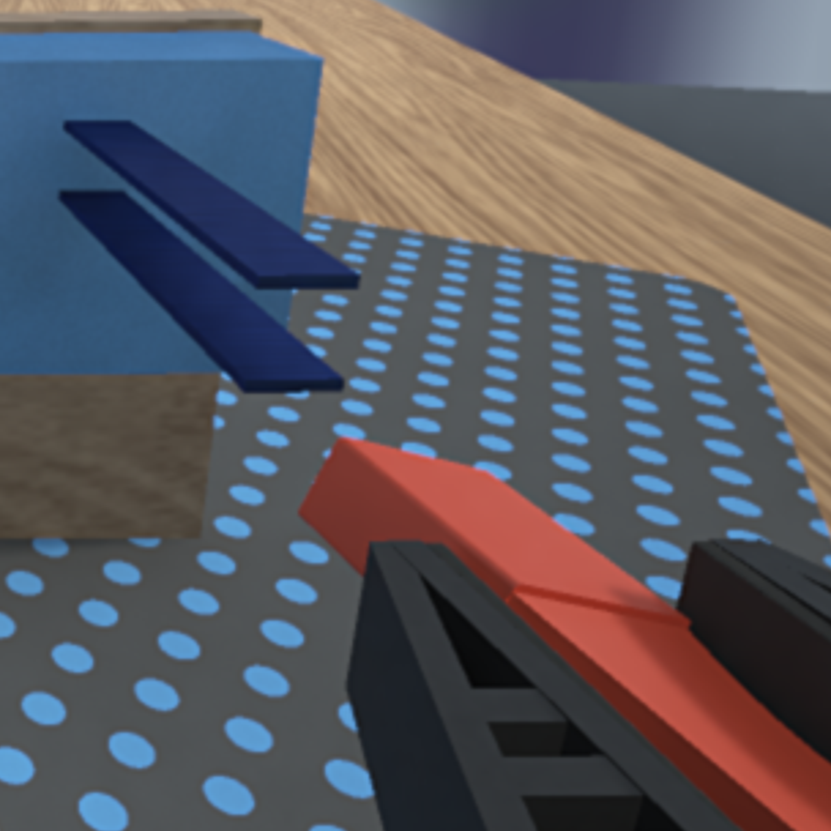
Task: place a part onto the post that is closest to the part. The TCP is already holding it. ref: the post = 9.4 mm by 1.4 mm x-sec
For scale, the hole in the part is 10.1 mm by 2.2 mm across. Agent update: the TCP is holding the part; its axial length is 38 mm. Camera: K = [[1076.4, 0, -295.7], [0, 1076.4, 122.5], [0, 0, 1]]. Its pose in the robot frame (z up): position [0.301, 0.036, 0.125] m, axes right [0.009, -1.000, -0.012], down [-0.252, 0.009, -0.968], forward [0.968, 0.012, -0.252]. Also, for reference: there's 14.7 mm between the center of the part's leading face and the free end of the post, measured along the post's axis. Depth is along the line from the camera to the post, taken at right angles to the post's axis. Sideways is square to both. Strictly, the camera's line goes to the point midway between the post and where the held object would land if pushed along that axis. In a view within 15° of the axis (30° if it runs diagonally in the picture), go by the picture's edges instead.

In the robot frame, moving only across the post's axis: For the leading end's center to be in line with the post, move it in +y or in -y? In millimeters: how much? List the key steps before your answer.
Move down in the image ≈ -0.8 mm, along [0.00, 0.68, -0.73]
Move away from the camera ≈ -1.5 mm, along [0.00, -0.73, -0.68]
y: -0.8 × 0.68 + -1.5 × -0.73 = 0.6 mm
Answer: +y, 0.6 mm
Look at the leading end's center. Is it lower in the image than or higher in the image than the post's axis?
Lower
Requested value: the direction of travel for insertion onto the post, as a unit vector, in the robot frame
[1.00, 0.00, 0.00]
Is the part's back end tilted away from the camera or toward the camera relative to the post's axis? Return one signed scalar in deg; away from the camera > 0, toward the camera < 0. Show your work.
If it were straight, the part would be seen about 44° from end-on
It's seen about 53° from end-on
Its back end leans 53 - 44 = 9° away from the camera, so its leading end points toward the camera
Answer: 9
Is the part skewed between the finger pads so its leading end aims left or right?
Left
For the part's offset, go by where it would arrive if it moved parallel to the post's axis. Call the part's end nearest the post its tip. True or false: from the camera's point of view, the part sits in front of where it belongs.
False
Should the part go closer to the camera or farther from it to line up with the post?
Closer
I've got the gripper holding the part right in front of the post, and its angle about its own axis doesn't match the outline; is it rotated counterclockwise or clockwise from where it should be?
It's rotated 19° clockwise from where it should be.
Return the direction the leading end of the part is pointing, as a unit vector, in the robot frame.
[0.99, 0.15, 0.06]
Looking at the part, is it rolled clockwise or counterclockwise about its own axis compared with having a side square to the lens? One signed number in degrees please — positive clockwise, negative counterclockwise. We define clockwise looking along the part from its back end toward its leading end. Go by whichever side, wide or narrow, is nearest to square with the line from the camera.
-22
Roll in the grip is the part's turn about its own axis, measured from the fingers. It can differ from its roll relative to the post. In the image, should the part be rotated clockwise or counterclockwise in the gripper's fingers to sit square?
counterclockwise
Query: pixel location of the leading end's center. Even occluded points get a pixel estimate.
[392, 491]
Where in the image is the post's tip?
[294, 386]
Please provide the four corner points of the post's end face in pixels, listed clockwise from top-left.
[245, 379], [345, 379], [342, 392], [244, 393]
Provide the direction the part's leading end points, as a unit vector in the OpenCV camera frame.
[-0.14, -0.31, 0.94]
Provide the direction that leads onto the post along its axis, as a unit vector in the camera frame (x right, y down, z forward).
[0.01, -0.25, 0.97]
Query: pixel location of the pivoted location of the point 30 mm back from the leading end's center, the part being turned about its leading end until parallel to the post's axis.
[722, 808]
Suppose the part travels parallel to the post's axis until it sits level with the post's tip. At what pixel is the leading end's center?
[298, 401]
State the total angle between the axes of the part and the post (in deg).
9°
